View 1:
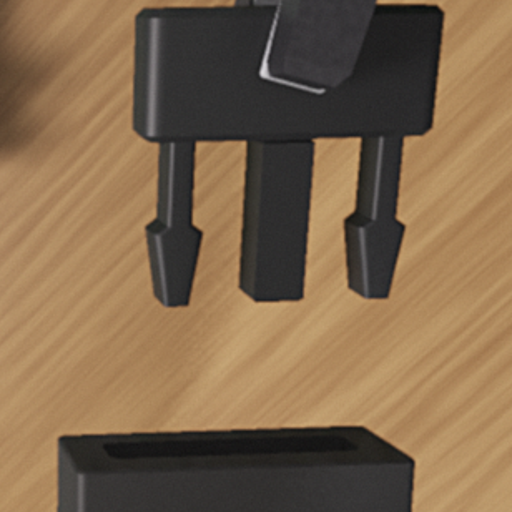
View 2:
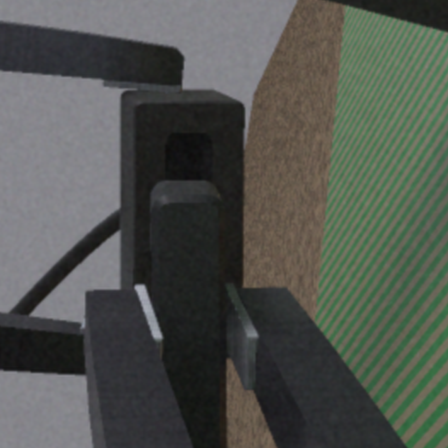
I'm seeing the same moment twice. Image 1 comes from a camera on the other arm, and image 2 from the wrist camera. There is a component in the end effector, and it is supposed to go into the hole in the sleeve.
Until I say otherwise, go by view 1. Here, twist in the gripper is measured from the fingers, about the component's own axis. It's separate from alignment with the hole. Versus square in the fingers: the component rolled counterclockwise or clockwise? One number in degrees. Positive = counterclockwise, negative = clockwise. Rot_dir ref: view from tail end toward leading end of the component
0.8
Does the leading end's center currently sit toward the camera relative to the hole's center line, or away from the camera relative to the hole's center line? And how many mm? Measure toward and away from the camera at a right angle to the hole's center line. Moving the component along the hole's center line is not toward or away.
toward, 3 mm
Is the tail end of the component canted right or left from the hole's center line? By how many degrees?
right, 1.3°
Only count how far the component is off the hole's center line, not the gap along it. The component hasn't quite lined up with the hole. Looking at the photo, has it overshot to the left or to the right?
It has overshot to the right.
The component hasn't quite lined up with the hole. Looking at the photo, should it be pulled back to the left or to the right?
It should be pulled back to the left.
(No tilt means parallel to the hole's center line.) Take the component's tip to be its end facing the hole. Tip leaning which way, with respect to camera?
Away from the camera.
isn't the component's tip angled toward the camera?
no
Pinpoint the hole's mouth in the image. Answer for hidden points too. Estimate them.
(229, 446)
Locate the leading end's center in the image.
(270, 296)
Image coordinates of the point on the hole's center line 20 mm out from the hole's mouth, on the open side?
(234, 311)
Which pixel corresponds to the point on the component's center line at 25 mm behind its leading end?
(282, 113)
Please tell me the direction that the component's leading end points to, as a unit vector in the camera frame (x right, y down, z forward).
[0.01, 0.94, 0.33]
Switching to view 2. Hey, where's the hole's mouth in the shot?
(188, 231)
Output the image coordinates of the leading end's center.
(181, 277)
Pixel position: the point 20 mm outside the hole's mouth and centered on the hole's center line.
(205, 252)
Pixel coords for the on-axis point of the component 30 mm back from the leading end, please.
(187, 320)
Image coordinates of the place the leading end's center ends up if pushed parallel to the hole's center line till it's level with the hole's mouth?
(164, 250)
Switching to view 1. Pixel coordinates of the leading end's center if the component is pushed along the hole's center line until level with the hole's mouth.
(263, 454)
